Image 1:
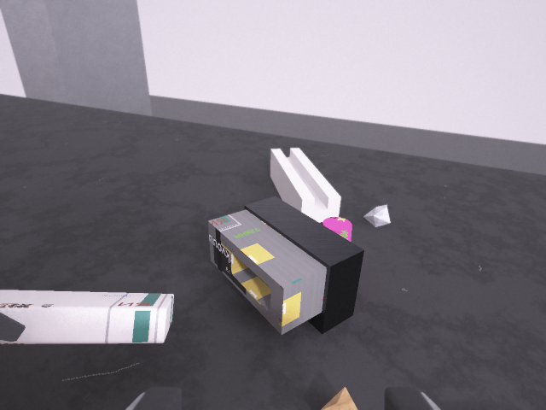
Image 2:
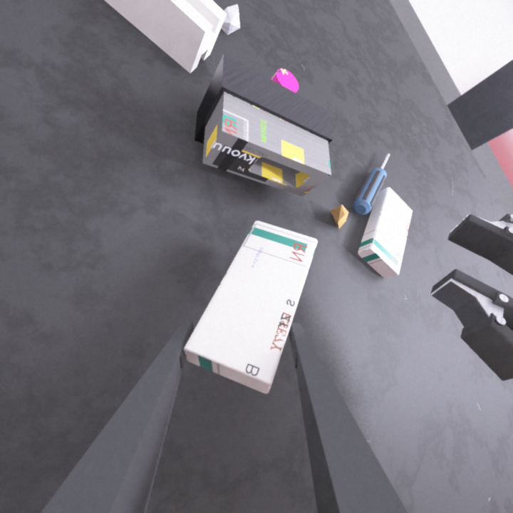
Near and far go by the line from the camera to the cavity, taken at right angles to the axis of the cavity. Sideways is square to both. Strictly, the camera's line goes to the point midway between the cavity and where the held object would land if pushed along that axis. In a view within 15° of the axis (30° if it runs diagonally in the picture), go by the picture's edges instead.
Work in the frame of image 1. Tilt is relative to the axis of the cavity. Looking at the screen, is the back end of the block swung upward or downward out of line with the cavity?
upward
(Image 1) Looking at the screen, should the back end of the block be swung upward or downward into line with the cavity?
downward
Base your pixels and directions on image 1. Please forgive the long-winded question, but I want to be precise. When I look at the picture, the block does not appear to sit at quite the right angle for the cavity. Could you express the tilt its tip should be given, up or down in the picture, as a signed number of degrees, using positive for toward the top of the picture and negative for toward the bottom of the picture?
+25°
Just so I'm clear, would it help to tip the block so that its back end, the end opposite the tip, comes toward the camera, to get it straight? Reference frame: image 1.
Yes
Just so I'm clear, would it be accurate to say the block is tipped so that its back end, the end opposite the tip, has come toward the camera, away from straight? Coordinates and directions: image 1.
No
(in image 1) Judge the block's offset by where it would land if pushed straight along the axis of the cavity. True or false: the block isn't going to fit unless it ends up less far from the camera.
False
